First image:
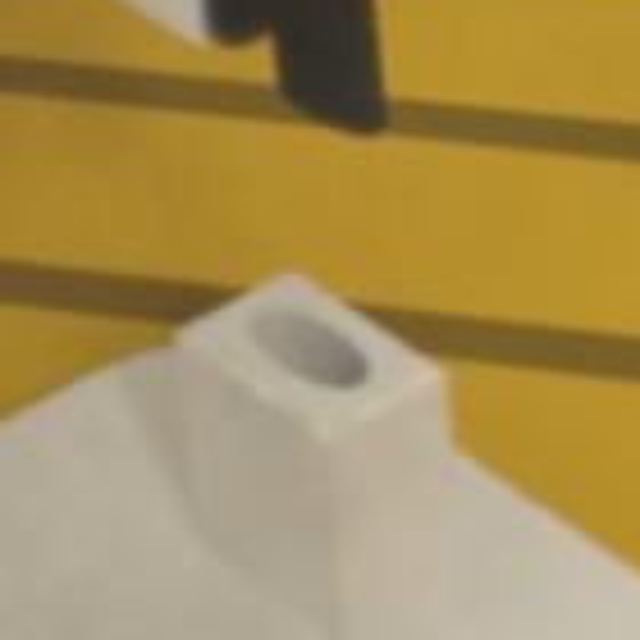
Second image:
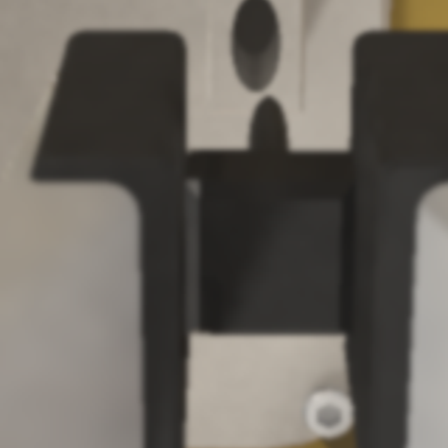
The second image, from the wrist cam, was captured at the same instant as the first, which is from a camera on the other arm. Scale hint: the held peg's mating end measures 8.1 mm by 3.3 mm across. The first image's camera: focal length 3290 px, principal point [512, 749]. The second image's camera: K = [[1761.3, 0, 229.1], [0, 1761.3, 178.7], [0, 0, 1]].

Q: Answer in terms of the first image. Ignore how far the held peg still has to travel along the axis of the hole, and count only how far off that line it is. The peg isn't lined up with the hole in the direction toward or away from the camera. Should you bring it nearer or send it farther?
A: Farther
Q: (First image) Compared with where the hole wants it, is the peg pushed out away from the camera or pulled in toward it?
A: Pulled in
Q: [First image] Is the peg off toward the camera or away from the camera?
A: toward the camera
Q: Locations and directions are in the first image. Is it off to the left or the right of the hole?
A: right
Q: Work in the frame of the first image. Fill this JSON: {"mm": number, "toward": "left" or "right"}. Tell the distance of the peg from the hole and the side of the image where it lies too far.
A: {"mm": 2, "toward": "right"}
